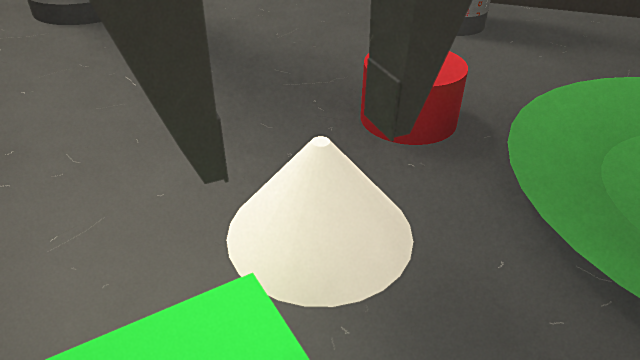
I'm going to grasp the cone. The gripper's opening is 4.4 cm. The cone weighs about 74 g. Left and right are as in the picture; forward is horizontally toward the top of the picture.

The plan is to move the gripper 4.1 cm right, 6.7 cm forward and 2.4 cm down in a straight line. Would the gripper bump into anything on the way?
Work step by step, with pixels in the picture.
Path of the gripper's tip: (303, 145) to (411, 104)
Height above the table: 7.5 cm to 5.0 cm
Nothing is in the way.
Answer: No.
